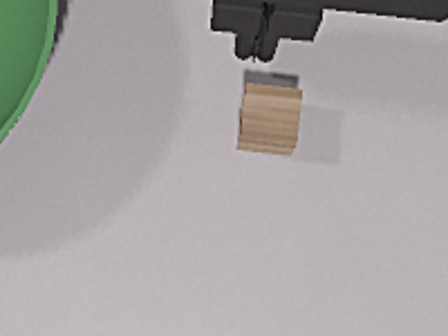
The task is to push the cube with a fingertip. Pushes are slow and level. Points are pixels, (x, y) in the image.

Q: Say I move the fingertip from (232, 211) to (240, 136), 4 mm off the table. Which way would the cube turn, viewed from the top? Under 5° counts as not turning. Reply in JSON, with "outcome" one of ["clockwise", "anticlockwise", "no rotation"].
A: {"outcome": "clockwise"}
